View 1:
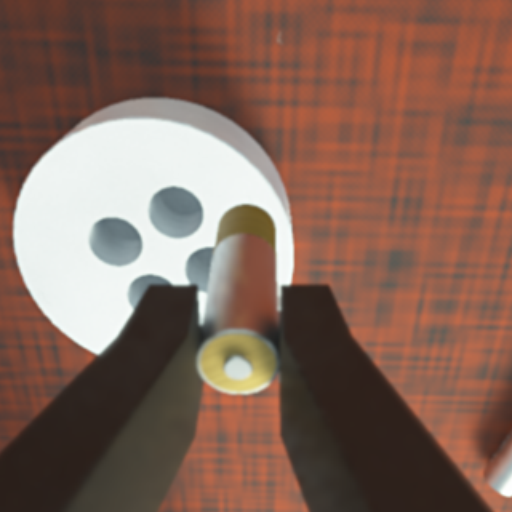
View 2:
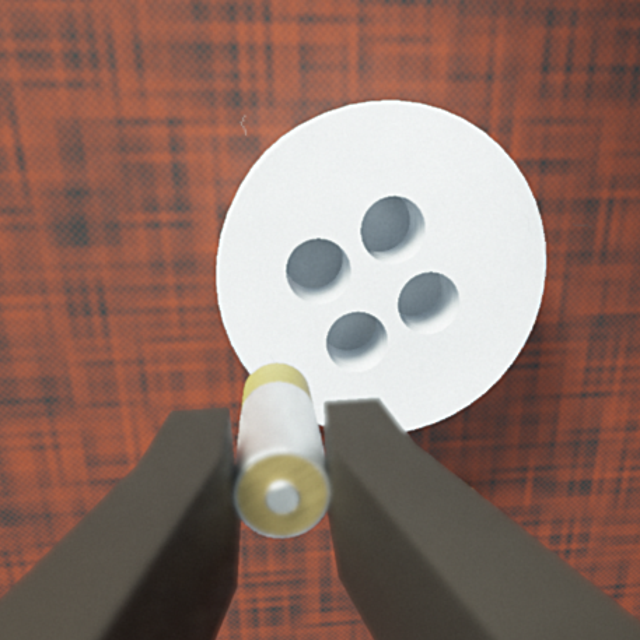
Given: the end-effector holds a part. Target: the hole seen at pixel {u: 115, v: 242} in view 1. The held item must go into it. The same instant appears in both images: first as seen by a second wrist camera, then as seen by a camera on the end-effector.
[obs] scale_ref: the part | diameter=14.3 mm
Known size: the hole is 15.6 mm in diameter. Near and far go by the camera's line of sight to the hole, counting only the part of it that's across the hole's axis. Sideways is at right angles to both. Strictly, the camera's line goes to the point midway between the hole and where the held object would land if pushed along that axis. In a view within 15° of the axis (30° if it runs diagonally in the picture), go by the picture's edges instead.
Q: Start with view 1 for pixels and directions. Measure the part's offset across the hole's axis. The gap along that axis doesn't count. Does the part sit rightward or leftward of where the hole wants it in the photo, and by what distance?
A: Rightward, 31 mm

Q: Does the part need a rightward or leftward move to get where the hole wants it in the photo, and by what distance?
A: Leftward, 31 mm

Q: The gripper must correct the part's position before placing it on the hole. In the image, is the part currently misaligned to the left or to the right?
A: To the right

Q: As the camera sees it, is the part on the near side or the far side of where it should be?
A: the near side

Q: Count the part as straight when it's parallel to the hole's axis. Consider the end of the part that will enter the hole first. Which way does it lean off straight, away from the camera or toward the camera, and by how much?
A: Toward the camera, 3°
